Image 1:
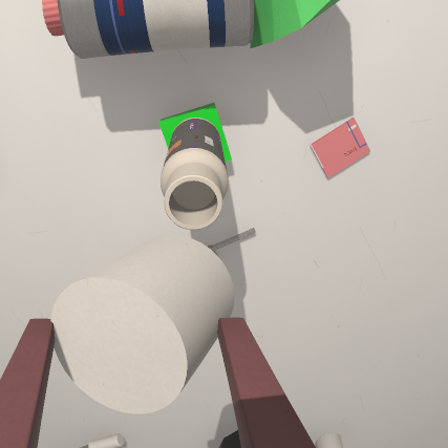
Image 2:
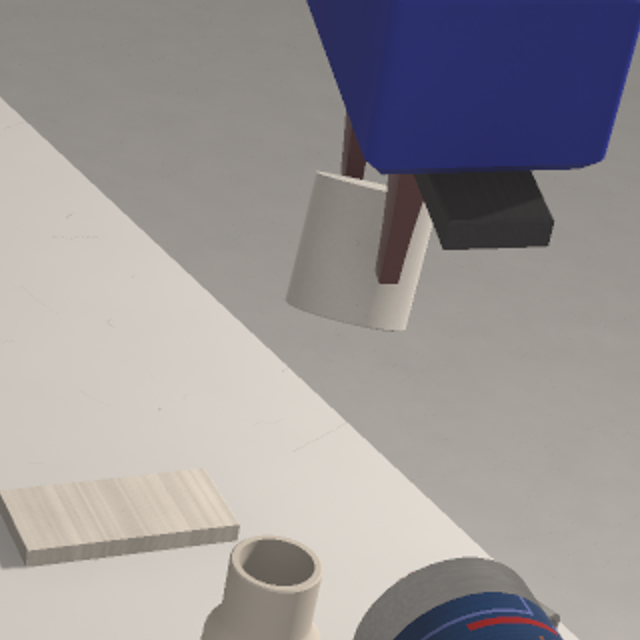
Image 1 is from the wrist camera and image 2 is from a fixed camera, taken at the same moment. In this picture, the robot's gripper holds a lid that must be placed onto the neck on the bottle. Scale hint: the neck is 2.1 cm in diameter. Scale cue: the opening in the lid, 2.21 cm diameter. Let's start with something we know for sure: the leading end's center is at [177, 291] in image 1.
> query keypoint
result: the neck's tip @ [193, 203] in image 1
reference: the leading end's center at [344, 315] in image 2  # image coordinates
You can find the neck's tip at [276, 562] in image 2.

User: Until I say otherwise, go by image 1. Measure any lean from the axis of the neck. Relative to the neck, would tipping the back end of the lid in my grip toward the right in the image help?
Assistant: Yes
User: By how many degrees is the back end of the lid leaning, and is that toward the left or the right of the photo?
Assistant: 19°, toward the left.
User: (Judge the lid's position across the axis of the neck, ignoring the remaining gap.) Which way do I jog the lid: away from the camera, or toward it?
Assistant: away
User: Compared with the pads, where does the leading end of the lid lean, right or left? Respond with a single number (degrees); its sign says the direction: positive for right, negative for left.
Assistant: 29
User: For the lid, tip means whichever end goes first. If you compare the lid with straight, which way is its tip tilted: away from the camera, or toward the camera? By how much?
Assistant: Away from the camera, 10 degrees
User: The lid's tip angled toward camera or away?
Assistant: away
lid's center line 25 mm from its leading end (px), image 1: [119, 344]
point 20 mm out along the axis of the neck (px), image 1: [191, 228]
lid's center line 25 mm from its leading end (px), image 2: [374, 196]
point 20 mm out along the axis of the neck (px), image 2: [290, 489]
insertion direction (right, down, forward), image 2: [-0.13, 0.82, 0.56]
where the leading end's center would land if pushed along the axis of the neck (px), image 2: [296, 555]
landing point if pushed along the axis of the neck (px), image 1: [187, 189]
